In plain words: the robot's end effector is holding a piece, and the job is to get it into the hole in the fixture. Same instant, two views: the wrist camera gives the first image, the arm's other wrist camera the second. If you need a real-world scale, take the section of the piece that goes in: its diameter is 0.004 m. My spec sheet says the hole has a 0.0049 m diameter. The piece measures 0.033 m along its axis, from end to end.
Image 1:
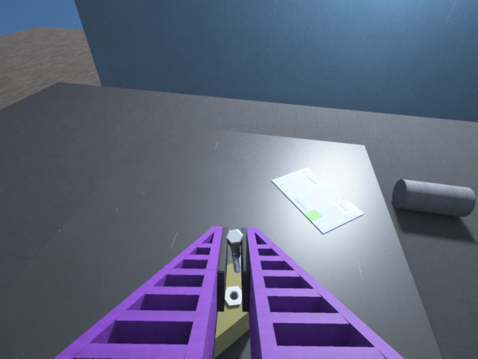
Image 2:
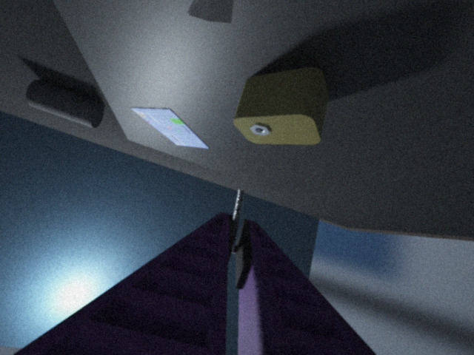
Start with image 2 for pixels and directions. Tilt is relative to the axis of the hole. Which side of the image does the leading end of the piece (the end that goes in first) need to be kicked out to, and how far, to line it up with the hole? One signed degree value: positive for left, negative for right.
-4°
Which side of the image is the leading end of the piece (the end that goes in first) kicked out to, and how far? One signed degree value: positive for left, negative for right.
4°
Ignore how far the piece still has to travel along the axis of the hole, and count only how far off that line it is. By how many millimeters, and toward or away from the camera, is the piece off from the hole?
7.3 mm toward the camera.
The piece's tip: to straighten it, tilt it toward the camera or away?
Toward, by 7°.
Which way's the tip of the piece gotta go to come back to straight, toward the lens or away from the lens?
Toward
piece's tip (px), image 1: (237, 269)
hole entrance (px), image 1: (233, 295)
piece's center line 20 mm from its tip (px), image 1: (235, 251)
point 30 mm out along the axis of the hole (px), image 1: (234, 269)
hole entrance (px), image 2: (259, 130)
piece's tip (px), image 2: (241, 190)
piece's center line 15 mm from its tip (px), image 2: (236, 216)
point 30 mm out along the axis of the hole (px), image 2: (247, 174)
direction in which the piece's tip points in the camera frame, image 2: [0.19, -0.91, 0.37]
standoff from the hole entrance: 42.1 mm
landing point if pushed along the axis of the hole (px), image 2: (259, 124)
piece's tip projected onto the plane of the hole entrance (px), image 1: (236, 307)
